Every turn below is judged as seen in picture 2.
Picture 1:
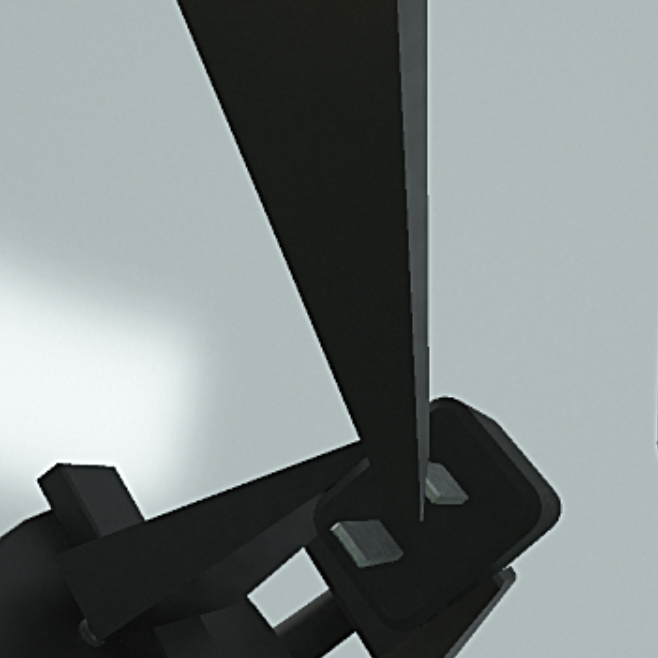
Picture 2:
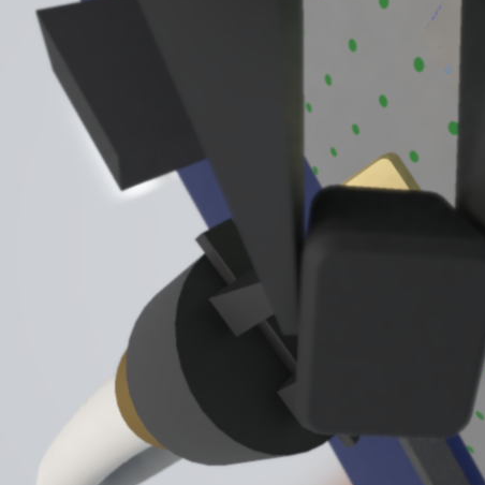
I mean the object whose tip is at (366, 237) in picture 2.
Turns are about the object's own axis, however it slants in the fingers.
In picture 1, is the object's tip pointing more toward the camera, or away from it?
Toward

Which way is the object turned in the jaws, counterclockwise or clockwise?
Clockwise
